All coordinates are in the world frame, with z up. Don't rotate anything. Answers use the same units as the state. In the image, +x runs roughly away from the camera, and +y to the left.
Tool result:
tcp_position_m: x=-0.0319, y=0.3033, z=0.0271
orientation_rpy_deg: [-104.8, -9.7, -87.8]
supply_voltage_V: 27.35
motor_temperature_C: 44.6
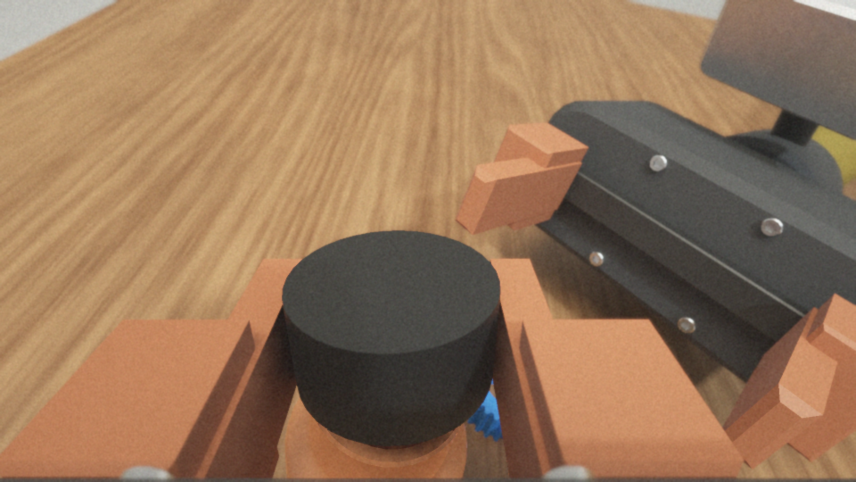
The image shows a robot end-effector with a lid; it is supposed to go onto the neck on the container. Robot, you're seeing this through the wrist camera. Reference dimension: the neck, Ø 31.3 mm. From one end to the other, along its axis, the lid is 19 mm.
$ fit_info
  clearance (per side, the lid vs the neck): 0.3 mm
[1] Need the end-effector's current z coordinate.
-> 0.0271 m

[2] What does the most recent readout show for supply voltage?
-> 27.35 V

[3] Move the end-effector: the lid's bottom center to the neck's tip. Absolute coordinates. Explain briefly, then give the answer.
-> Now at x=-0.0319, y=0.3033, z=0.0271
Move by x=0.0001, y=0.0000, z=-0.0074
x: -0.0319 + 0.0001 = -0.0318
y: 0.3033 + 0.0000 = 0.3033
z: 0.0271 - 0.0074 = 0.0197
Answer: x=-0.0318, y=0.3033, z=0.0197
